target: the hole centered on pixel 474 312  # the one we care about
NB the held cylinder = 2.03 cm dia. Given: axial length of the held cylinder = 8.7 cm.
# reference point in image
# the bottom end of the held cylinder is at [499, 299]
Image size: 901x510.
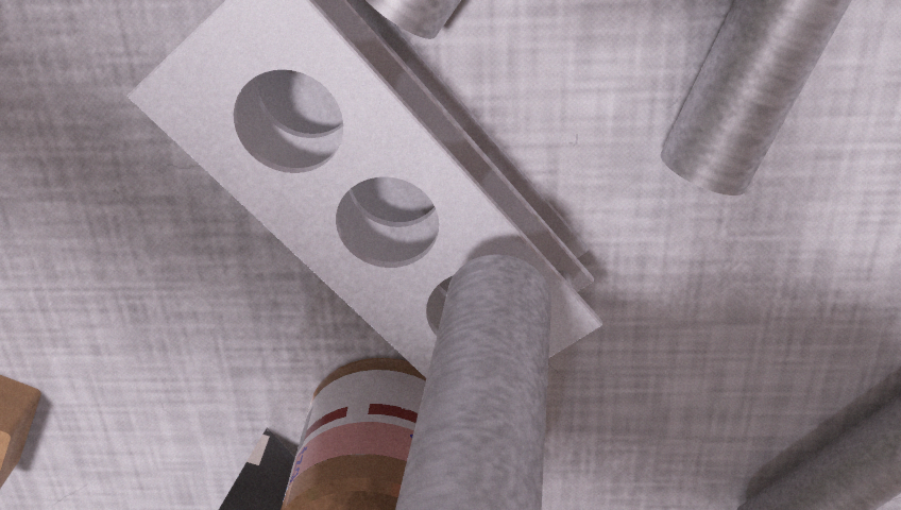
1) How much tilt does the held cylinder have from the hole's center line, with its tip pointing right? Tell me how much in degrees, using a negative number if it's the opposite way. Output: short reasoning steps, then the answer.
Tip at [499, 299]
50 mm back along its center line: [471, 492]
If it were straight, that would be at [502, 492]
The difference has a component of 30.4 px left
At about 6.92 px/mm, that's 30.4 / 6.92 = 4.4 mm
Its back end leans asin(4.4 / 50) = 5° that way, so its tip points right
Final answer: 5
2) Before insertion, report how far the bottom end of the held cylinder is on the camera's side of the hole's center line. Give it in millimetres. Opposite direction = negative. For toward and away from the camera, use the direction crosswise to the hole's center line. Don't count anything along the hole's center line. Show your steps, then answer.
Tip at [499, 299], hole at [474, 312]
Gap along the axis ≈ 12.9 mm
Pushed straight in, it lands at [498, 264]
Its miss has a component of 48.5 px toward the camera
Scale that way ≈ 3.95 px/mm
Offset = 48.5 / 3.95 = 12.3 mm
Final answer: 12.3
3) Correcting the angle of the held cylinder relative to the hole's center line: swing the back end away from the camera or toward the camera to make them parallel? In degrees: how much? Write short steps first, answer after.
If it were straight, the held cylinder would be seen about 34° from end-on
It's seen about 34° from end-on
Its back end leans 34 - 34 = 0°
Final answer: 0°
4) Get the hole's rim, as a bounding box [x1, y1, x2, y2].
[426, 271, 523, 351]
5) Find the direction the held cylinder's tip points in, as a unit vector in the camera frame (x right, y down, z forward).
[0.13, -0.52, 0.85]
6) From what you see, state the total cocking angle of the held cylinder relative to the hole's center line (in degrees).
5
